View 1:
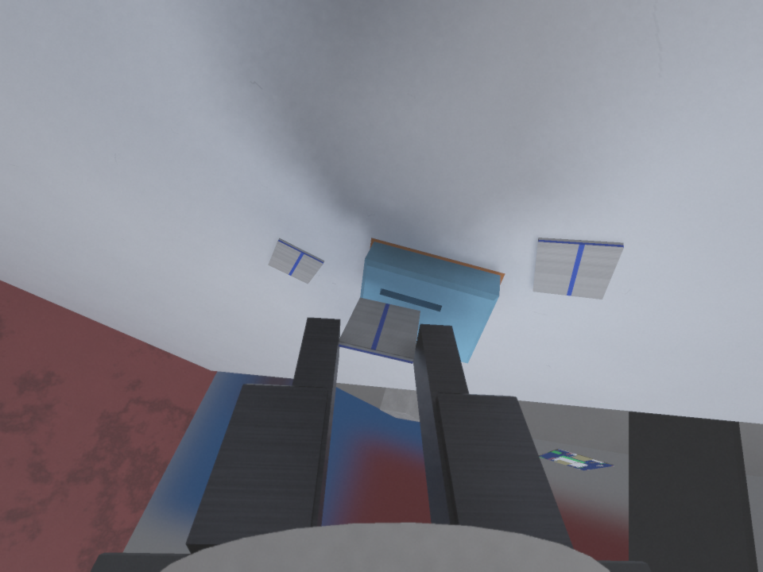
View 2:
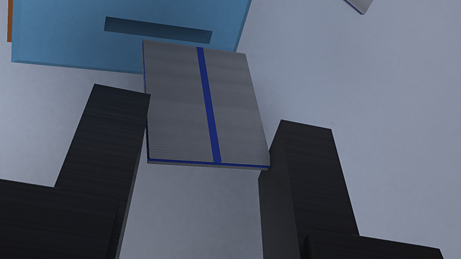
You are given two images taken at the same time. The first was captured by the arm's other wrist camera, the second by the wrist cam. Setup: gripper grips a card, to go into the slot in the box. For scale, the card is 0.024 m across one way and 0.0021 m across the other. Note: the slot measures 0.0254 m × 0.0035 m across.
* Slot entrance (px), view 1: (410, 299)
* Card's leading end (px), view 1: (389, 306)
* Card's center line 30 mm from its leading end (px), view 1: (376, 349)
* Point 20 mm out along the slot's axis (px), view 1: (398, 335)
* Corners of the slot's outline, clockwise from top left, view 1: (380, 288), (442, 305), (440, 311), (379, 294)
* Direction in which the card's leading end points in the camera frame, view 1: [0.16, -0.40, 0.90]
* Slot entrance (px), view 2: (160, 31)
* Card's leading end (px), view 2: (194, 49)
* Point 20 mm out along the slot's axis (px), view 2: (178, 73)
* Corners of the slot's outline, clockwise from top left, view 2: (105, 16), (212, 31), (209, 44), (103, 30)
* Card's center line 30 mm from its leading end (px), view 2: (210, 156)
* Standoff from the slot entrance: 7.1 mm
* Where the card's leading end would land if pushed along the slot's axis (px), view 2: (187, 35)
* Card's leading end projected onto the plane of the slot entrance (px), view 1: (394, 294)

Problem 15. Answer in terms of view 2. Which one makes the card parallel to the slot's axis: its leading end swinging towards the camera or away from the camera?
Away

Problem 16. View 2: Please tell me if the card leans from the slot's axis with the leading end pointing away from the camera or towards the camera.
Towards

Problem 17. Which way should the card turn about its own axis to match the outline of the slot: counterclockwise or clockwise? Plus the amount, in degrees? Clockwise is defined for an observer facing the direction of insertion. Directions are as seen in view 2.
Clockwise, 1°

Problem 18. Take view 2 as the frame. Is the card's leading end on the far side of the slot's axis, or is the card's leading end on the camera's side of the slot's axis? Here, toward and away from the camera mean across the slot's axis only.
Far side

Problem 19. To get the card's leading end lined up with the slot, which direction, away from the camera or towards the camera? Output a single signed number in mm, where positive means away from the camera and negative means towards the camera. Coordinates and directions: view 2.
-4.2

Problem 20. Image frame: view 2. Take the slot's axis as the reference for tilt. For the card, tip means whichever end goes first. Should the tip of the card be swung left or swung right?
It should be swung left.

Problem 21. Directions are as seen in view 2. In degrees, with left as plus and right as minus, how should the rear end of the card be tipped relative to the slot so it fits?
-13°

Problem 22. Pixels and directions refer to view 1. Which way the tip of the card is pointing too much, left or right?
It points too much to the left.

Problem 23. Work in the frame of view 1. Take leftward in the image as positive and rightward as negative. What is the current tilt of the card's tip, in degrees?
3°
